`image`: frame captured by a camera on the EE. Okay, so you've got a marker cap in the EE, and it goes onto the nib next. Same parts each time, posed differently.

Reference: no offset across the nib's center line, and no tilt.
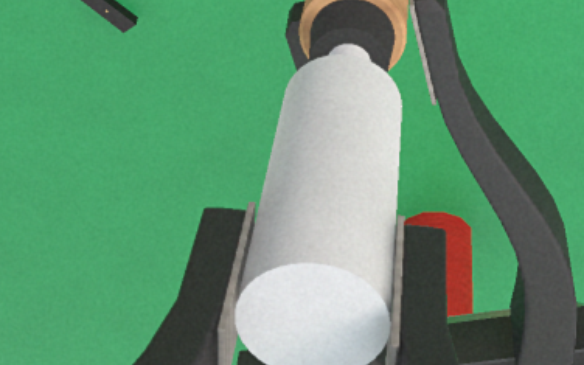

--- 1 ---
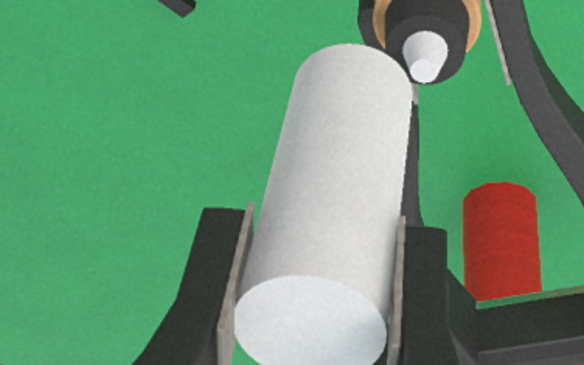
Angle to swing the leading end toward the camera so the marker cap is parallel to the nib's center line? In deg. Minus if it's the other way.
-3

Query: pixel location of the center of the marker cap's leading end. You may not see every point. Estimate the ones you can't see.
(353, 92)

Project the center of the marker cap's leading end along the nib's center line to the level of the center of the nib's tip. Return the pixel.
(356, 67)

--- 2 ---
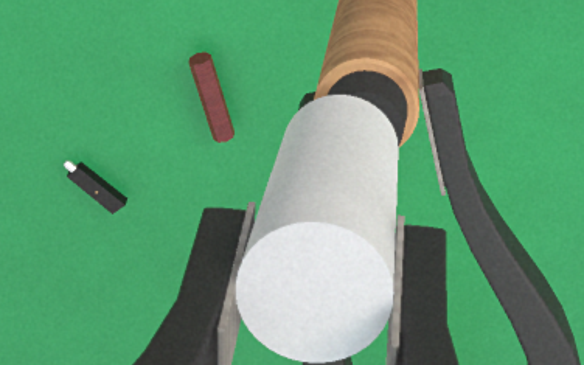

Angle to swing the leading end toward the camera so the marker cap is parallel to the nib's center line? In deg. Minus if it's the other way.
2

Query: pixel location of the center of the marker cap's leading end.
(340, 149)

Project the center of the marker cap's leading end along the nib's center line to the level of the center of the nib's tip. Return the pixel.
(341, 141)

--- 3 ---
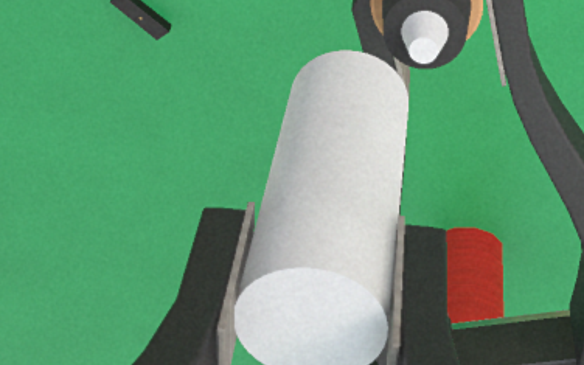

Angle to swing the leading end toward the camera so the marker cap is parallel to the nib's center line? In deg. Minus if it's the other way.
-3

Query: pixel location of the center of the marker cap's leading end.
(349, 100)

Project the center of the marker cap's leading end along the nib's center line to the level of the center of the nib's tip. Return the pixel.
(351, 93)

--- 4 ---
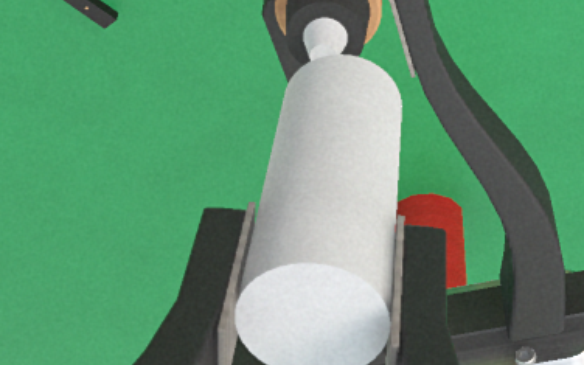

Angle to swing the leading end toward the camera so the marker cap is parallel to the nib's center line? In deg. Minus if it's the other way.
0

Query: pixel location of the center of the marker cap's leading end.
(343, 105)

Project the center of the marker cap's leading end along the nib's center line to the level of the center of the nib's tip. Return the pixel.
(345, 71)

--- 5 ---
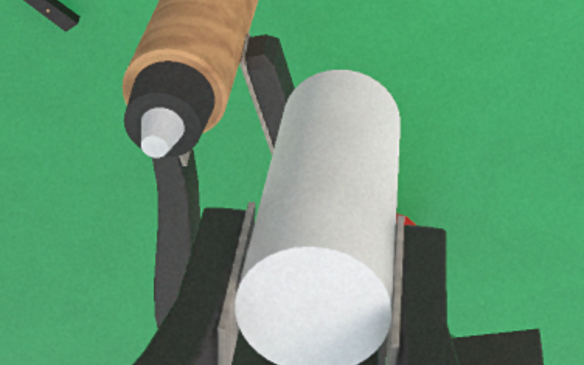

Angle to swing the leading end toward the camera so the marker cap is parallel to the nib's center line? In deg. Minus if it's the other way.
6

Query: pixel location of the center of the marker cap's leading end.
(341, 122)

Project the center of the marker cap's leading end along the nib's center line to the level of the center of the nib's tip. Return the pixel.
(344, 105)

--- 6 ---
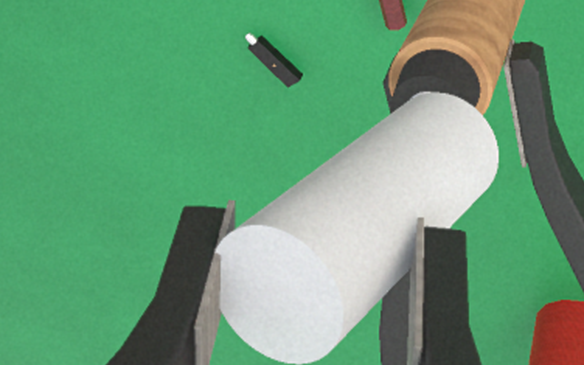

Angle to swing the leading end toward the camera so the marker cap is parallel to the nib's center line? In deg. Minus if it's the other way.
1

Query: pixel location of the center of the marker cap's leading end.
(444, 147)

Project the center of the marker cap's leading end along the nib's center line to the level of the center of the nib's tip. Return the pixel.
(454, 122)
